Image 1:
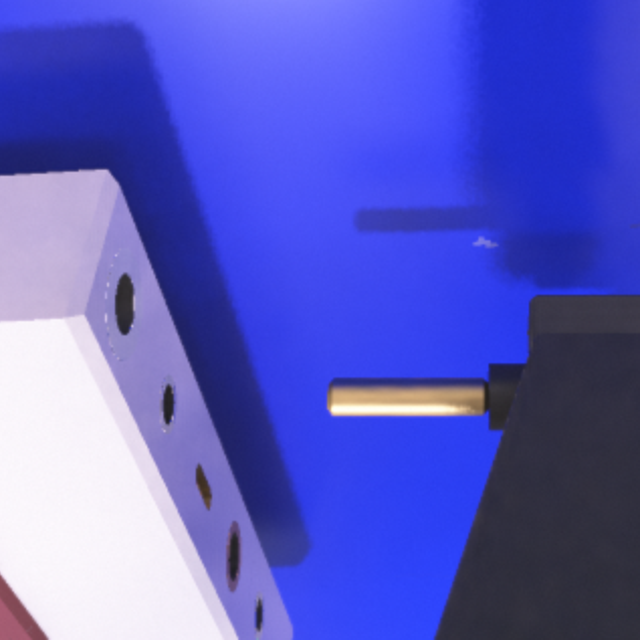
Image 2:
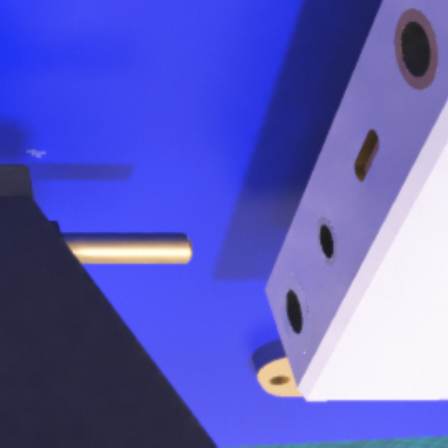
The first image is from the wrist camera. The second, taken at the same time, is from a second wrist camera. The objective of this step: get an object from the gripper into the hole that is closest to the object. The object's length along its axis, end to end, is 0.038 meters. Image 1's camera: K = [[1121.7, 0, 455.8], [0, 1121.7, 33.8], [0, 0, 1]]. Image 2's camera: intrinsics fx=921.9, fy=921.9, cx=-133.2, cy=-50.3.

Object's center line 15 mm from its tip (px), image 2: x=79, y=247
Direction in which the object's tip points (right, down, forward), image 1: [-1.00, 0.00, 0.00]
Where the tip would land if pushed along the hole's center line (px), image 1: x=166, y=405
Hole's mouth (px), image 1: x=168, y=404
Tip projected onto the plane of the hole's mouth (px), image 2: x=327, y=245
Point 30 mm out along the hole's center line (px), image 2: x=102, y=245
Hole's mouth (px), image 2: x=326, y=241
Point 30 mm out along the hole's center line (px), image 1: x=432, y=389
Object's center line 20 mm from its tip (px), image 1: x=506, y=396
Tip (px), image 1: x=328, y=396
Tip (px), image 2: x=189, y=247

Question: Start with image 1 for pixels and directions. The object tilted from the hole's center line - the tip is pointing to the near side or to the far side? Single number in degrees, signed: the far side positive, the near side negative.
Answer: -3

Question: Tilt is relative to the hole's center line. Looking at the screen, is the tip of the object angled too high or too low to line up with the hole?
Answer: Too high
